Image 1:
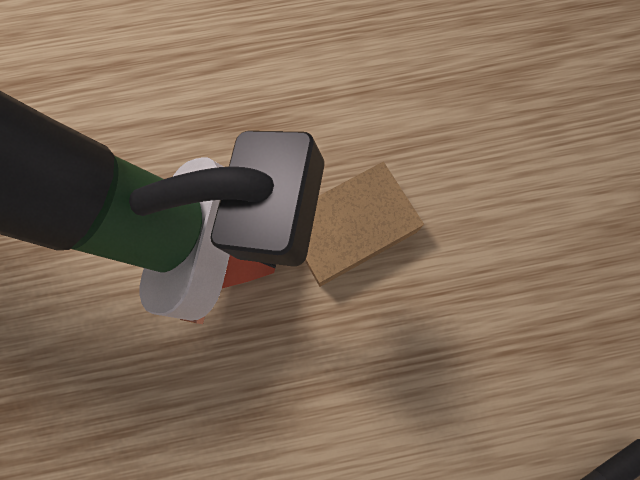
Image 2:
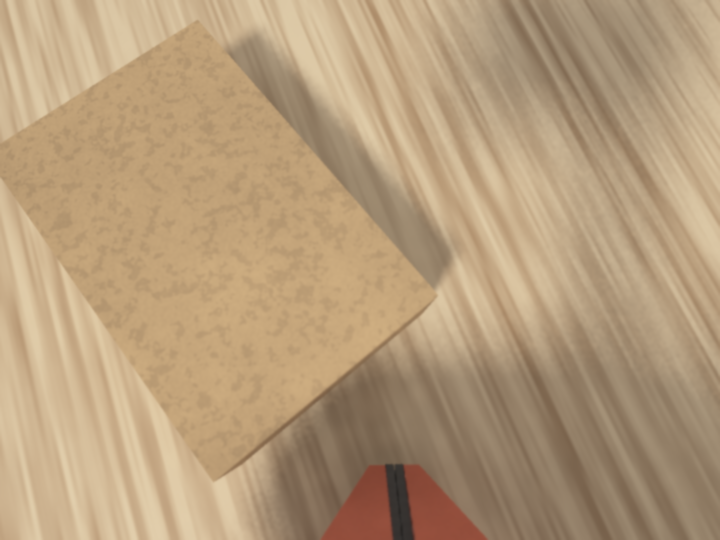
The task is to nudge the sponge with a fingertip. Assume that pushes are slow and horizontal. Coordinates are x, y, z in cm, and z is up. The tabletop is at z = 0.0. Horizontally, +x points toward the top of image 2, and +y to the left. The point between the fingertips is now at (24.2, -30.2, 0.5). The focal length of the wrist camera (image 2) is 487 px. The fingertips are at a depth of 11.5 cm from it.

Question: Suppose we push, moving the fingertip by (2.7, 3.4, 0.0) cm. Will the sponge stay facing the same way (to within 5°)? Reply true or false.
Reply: false

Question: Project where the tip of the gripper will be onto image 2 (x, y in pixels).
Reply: (256, 374)
